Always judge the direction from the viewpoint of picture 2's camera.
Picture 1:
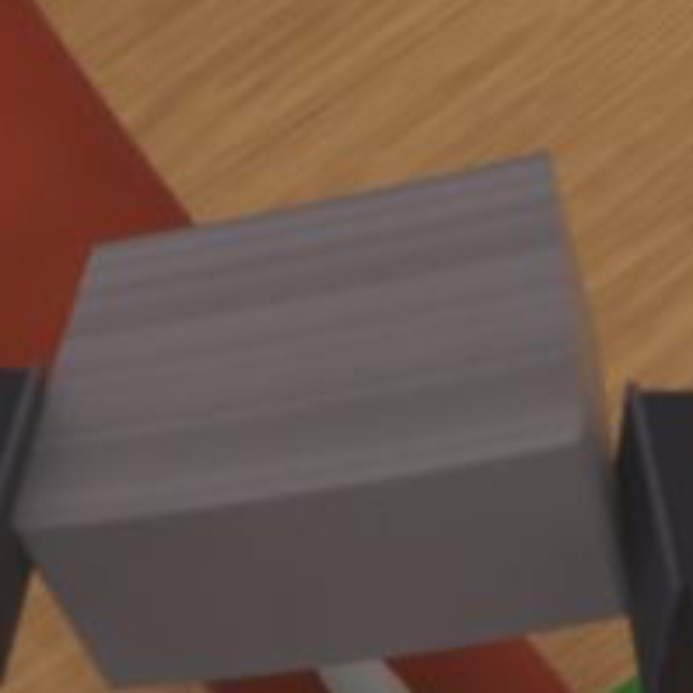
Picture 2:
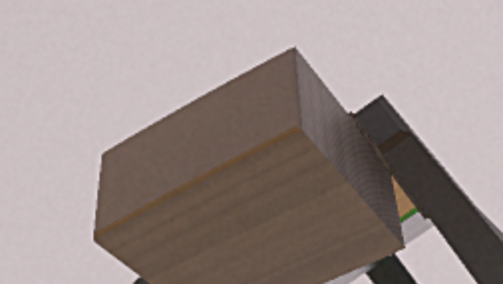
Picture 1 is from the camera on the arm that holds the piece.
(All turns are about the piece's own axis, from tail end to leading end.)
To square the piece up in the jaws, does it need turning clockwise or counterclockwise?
Counterclockwise

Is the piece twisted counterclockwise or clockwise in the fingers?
Clockwise
